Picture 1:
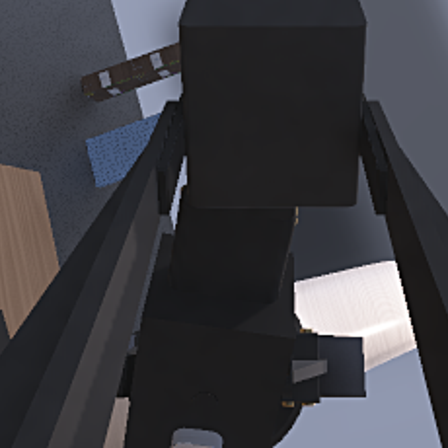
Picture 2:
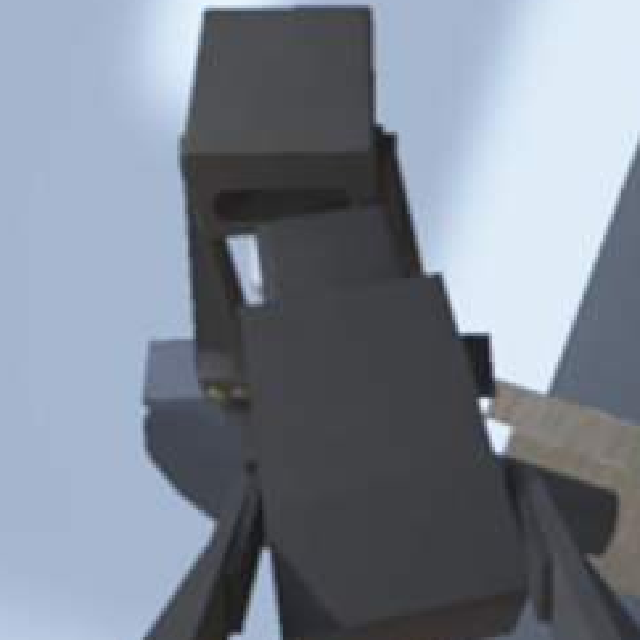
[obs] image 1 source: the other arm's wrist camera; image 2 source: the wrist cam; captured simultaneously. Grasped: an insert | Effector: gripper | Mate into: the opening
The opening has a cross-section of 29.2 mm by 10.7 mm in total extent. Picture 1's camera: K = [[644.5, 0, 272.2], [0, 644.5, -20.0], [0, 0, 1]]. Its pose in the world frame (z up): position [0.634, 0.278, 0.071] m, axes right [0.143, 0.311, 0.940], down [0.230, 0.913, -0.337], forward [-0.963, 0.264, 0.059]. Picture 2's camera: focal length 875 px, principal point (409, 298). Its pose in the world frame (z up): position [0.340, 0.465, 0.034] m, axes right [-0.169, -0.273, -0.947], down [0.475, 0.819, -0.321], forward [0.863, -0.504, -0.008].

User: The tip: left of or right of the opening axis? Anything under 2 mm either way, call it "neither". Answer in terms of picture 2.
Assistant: Right

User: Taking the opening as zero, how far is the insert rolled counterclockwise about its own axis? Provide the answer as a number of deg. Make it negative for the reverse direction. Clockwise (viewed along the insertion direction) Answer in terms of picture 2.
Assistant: 1

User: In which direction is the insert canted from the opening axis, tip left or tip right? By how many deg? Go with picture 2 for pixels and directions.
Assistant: Left, 10°

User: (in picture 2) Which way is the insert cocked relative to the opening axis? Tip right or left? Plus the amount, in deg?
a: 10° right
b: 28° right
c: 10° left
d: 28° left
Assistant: c
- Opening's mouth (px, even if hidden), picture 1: (274, 180)
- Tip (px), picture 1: (239, 199)
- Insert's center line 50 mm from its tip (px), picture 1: (210, 351)
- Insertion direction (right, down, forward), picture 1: [0.00, -0.94, -0.33]
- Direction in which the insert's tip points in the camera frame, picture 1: [0.17, -0.93, -0.32]
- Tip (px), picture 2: (324, 228)
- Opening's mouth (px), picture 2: (284, 207)
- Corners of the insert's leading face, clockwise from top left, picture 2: (255, 223), (388, 202), (389, 232), (261, 252)
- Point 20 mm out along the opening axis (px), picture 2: (280, 284)
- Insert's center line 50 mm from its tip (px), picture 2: (369, 445)
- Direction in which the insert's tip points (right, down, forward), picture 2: [-0.21, -0.81, 0.55]
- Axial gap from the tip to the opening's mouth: 6.3 mm
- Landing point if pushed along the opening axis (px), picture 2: (324, 204)
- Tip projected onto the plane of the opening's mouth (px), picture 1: (239, 178)

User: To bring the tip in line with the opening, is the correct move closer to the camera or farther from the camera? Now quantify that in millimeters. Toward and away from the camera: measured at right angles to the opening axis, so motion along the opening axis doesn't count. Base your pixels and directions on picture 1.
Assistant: Closer, 1.0 mm

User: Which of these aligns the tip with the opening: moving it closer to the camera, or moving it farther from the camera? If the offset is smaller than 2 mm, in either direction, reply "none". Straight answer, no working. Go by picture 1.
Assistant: none

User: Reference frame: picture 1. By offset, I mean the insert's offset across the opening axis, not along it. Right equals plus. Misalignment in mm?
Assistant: -8.4 mm

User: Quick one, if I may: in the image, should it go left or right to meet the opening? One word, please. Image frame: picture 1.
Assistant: right
